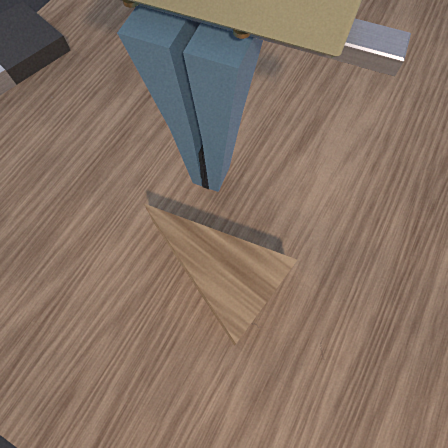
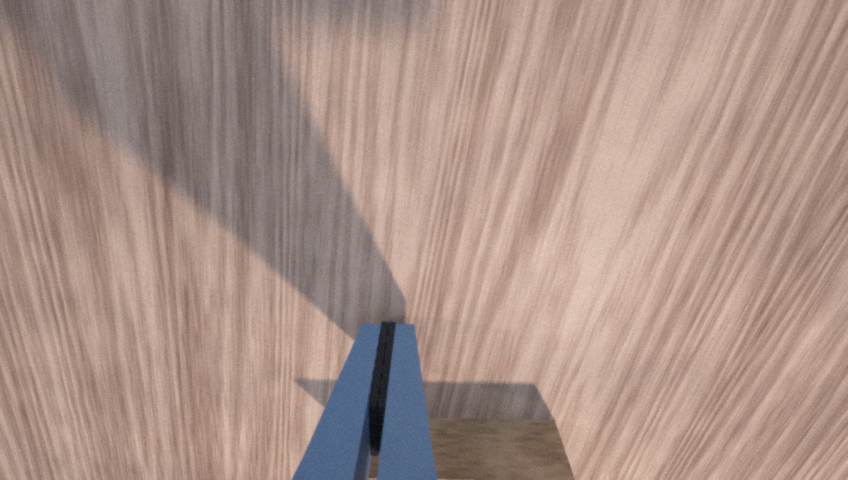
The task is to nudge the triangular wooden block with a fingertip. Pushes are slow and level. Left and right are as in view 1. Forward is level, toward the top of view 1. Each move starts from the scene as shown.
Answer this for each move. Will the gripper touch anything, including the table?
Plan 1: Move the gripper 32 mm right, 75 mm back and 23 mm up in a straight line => Yes.
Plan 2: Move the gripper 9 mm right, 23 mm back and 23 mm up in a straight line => No.
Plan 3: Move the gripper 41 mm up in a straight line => No.
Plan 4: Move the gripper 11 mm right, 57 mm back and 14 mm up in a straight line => Yes.
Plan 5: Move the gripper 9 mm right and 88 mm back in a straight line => Yes.
